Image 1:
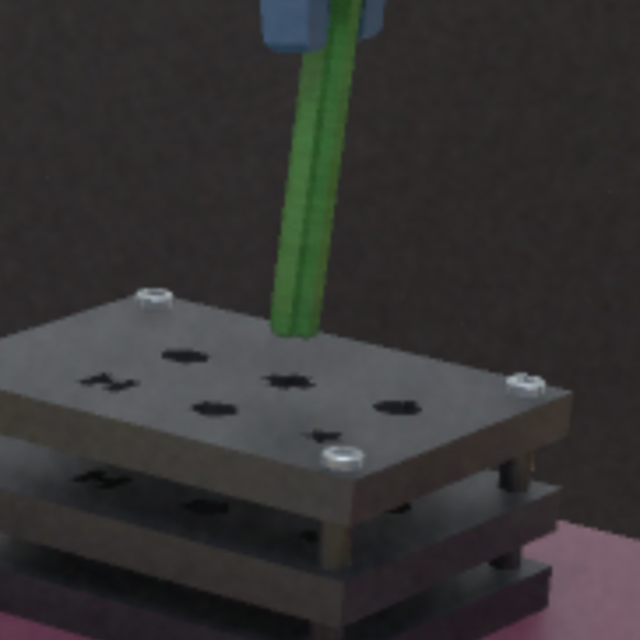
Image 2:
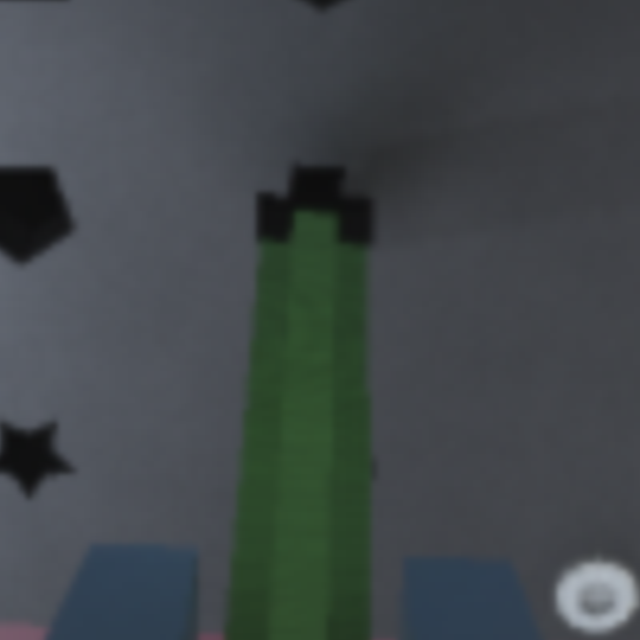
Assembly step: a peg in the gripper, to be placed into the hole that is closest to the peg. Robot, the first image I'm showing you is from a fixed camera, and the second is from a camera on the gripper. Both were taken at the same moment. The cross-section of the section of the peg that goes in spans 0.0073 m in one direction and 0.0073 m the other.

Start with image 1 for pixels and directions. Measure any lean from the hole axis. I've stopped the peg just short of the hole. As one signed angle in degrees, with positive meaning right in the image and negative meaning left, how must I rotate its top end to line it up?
-2.1°
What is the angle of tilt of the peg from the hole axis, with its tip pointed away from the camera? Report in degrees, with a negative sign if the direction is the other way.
0.7
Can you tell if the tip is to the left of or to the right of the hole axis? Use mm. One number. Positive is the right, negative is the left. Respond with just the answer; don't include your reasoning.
0
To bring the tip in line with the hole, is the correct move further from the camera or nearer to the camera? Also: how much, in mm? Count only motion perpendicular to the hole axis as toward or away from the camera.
0 mm
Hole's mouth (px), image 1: x=289, y=381
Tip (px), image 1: x=292, y=333
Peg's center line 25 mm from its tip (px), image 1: x=313, y=177
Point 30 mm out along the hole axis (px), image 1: x=306, y=194
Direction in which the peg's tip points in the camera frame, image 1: [-0.06, 0.91, 0.41]
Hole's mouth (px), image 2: x=315, y=220
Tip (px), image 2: x=313, y=259
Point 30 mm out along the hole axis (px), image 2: x=303, y=403
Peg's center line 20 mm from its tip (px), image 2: x=307, y=396
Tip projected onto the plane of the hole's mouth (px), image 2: x=315, y=217
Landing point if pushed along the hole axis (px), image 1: x=288, y=381
